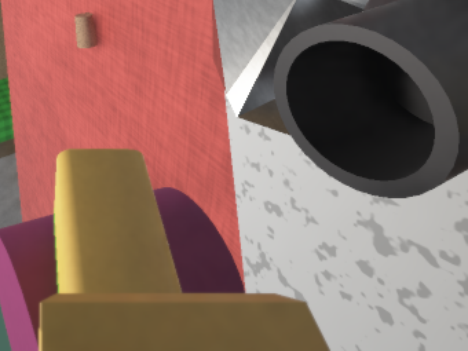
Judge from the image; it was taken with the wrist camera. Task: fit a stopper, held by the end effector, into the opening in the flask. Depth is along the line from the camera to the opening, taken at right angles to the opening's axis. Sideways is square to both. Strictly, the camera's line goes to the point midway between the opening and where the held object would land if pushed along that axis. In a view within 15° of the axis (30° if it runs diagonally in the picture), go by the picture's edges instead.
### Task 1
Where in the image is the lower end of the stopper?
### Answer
[192, 260]
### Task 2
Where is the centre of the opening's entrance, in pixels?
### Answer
[349, 109]
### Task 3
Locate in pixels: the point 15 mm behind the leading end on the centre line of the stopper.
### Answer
[92, 301]
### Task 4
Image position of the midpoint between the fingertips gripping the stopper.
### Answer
[85, 263]
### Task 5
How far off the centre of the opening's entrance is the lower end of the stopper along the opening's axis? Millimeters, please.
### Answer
33.7 mm
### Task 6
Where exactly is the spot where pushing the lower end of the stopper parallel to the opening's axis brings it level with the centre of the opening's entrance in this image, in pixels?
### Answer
[358, 177]
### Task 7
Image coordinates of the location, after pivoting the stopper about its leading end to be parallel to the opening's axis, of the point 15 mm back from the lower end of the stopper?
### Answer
[95, 309]
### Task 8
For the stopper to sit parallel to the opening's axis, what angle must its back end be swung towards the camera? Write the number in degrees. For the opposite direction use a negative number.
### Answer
0.9
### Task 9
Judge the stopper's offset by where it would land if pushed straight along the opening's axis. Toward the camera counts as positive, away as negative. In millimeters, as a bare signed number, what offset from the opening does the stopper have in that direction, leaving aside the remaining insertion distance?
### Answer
-6.7
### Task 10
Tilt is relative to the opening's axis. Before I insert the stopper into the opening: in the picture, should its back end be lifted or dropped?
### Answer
Dropped
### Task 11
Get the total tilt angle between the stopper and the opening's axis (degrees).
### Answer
3.3 deg
